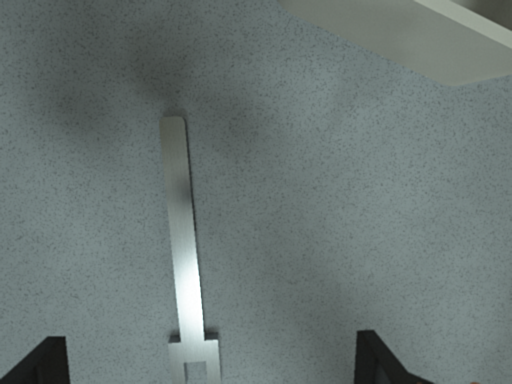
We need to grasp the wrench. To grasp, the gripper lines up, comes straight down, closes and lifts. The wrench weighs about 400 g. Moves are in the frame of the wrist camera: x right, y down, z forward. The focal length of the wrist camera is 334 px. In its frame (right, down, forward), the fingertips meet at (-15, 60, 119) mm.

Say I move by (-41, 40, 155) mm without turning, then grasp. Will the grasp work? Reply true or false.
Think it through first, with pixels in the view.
Open fingertips: (125, 315) and (249, 313)
Their height above the table: 6 mm
Way in: clear.
The fingers overlap it by 5 mm from their tips.
Width at the pads: 19 mm
Once gripped, the pads press on it head-on.
Weight: about 400 g
Center of mass: (187, 272), 37 mm horizontally from the middle of where it's gripped
The pads can hold that.
Answer: true
